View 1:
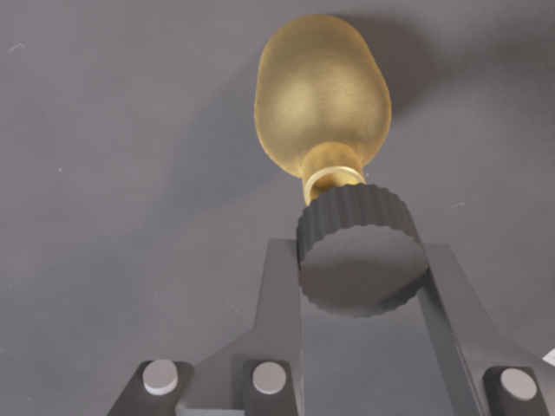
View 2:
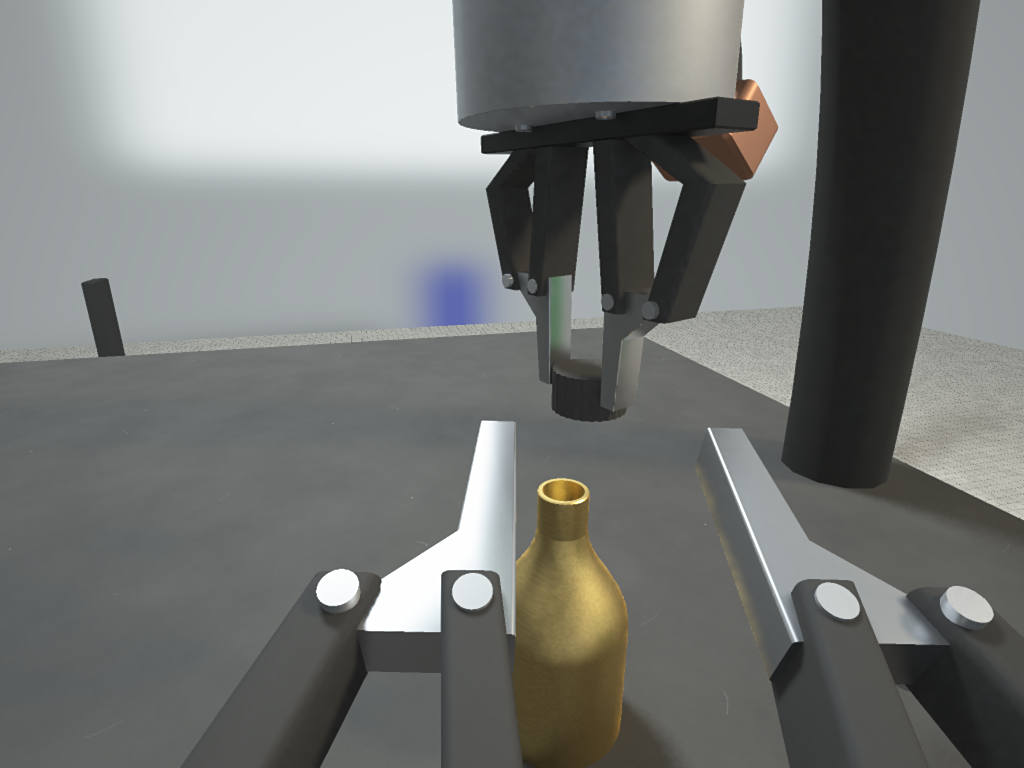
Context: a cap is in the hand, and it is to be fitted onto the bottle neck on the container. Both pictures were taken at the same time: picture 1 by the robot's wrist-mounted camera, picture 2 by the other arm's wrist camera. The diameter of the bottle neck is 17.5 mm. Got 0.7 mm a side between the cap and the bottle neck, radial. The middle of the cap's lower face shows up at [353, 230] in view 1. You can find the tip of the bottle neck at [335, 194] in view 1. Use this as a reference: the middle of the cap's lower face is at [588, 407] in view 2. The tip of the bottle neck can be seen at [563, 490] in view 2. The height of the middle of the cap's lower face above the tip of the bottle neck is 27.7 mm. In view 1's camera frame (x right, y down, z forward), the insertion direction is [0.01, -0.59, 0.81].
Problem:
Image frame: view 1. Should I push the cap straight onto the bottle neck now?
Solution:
No. Shift the cap 2.7 mm to the left and 9.1 mm further from the camera. Then slide it straight on.
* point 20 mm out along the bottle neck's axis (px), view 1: [343, 241]
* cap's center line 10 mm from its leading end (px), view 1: [360, 262]
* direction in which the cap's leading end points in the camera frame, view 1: [0.01, -0.59, 0.81]
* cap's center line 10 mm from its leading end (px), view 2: [590, 379]
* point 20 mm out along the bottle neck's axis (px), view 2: [565, 435]
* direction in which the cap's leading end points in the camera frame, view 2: [0.00, 0.95, 0.32]
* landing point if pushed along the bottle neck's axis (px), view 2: [585, 482]
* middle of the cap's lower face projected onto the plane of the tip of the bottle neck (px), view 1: [340, 164]
